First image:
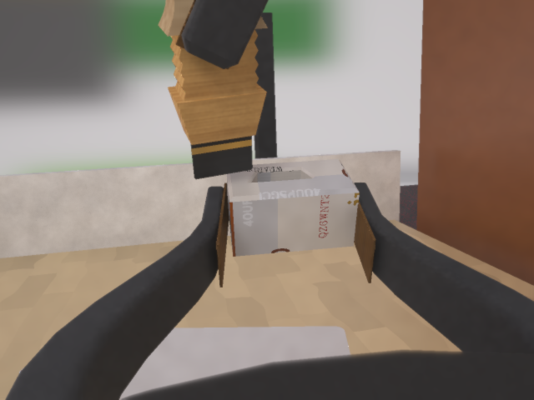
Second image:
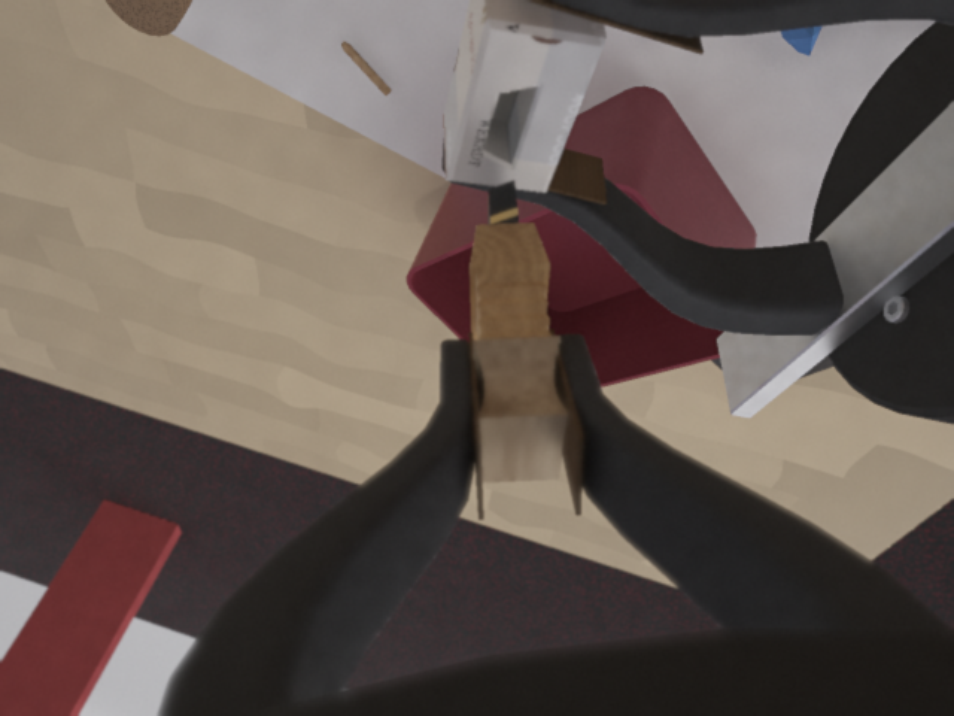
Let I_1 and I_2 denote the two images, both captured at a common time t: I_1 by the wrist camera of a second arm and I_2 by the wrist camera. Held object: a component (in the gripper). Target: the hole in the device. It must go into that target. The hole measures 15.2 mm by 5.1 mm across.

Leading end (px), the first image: (221, 170)
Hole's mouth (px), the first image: (280, 174)
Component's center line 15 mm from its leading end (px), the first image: (217, 108)
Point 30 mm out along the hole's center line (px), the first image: (281, 45)
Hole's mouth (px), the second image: (507, 127)
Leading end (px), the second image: (500, 209)
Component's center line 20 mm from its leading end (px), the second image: (509, 310)
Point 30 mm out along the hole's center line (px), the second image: (523, 288)
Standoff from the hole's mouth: 3.1 mm
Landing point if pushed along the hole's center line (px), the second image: (499, 195)
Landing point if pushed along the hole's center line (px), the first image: (222, 182)

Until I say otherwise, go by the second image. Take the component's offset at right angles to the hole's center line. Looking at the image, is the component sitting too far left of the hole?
Yes

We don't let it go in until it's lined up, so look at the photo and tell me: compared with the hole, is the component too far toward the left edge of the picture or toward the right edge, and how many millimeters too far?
Toward the left edge, 2.2 mm

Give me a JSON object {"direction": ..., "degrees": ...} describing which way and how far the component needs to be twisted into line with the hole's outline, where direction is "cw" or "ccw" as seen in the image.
{"direction": "cw", "degrees": 13}

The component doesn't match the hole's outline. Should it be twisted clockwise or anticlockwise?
clockwise

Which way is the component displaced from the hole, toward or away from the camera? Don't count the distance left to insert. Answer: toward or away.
away

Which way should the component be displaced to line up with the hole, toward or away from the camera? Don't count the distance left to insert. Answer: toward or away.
toward

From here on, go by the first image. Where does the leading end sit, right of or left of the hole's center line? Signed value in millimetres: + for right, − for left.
-13.8

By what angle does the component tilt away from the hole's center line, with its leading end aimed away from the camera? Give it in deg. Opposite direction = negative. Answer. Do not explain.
0

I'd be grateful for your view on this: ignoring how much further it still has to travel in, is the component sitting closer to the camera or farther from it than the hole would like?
closer
